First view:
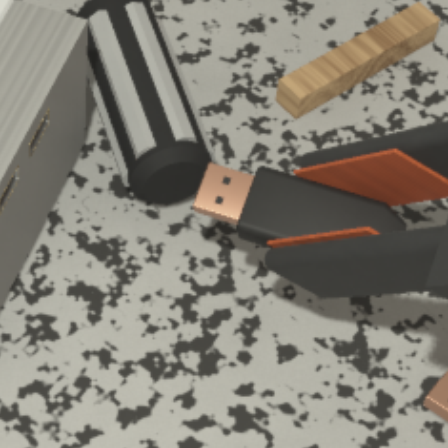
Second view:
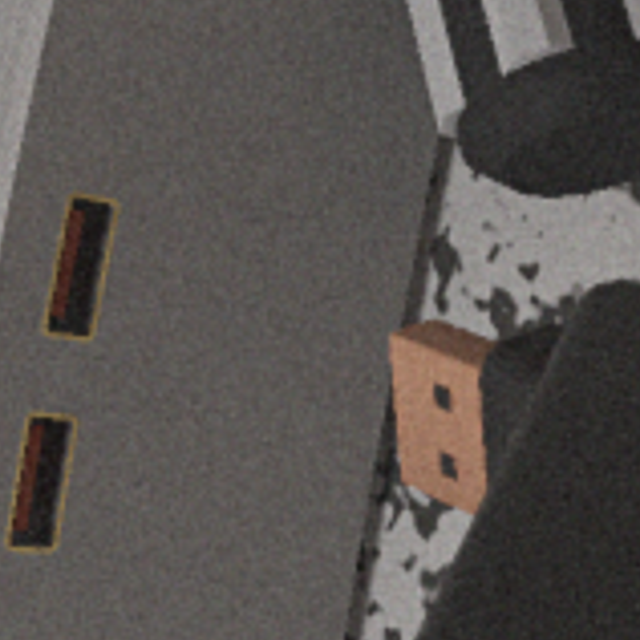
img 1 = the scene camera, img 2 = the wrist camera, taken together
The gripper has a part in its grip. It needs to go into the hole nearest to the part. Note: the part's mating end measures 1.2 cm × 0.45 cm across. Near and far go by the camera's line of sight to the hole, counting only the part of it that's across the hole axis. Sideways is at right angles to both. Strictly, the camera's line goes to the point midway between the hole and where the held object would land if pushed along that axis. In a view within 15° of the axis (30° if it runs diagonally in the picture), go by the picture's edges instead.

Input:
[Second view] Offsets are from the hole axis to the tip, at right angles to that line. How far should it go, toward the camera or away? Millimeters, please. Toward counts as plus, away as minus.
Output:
+2 mm

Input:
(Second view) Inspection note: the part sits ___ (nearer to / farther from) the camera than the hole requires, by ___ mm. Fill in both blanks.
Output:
Farther from, 2 mm

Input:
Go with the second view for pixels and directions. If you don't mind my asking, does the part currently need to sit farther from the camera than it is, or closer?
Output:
closer

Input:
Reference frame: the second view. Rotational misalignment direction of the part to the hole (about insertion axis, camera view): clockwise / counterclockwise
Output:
counterclockwise
